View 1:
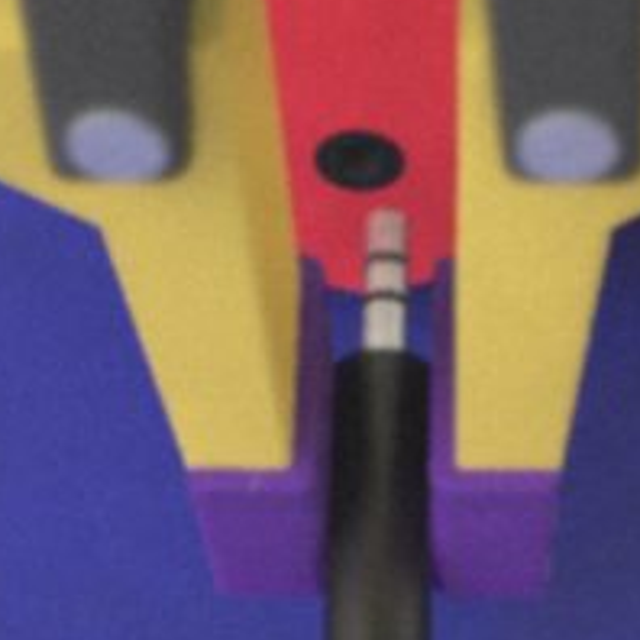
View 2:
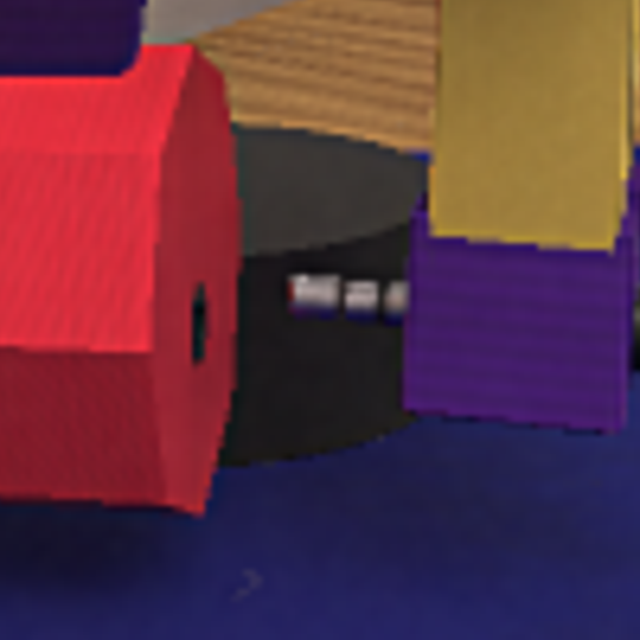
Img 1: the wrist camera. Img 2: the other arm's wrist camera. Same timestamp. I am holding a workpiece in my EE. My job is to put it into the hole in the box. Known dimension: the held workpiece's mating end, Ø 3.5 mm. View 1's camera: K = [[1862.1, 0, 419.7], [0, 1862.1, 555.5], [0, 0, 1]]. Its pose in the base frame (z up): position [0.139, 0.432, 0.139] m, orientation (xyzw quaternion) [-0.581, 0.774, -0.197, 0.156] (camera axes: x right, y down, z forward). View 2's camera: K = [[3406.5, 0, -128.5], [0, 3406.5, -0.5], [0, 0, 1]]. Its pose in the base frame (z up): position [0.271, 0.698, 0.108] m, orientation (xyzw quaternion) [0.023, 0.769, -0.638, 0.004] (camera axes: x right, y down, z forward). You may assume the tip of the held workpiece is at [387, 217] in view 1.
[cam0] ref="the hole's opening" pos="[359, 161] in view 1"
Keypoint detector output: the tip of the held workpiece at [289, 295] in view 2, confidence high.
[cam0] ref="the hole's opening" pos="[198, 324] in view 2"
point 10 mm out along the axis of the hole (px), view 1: [353, 260]
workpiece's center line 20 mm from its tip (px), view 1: [381, 445]
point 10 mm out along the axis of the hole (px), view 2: [312, 330]
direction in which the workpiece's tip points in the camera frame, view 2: [-0.97, -0.07, 0.25]
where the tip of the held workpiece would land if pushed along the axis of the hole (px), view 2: [203, 291]
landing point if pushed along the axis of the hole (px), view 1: [391, 142]
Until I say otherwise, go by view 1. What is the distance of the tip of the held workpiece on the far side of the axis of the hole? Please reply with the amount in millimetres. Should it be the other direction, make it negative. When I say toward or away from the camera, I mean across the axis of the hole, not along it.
-2.5
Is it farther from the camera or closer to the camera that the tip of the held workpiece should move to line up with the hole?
farther
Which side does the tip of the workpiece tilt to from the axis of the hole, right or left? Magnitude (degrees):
1° left
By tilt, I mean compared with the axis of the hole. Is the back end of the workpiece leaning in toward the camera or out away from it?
away
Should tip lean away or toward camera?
away
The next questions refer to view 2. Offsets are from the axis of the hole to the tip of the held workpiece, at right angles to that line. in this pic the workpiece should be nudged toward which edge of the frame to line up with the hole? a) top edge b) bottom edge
b
